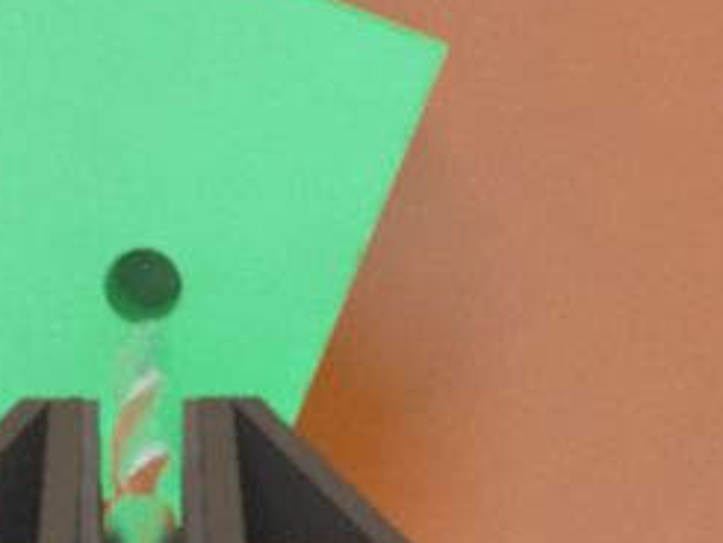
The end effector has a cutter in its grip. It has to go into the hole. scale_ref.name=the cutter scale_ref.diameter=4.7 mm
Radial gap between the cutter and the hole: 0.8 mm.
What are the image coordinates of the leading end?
(140,339)
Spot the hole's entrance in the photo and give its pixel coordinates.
(143,286)
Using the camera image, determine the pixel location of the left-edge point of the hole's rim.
(103,286)
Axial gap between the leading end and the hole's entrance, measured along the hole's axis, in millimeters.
Can't tell exactly when looking along the axis: about 0 to 5 mm. A side view would settle it.
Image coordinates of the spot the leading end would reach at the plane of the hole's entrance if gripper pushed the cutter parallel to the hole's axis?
(140,338)
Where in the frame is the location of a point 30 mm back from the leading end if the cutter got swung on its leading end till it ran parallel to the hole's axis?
(112,403)
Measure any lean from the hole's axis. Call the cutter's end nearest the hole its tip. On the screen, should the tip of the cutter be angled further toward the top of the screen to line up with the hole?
No
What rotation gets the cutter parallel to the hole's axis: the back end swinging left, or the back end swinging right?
Left
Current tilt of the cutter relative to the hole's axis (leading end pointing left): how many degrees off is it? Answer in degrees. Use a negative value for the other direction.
3.3
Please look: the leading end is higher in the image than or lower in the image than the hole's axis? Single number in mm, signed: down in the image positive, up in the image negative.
4
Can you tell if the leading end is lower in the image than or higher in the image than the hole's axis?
Lower
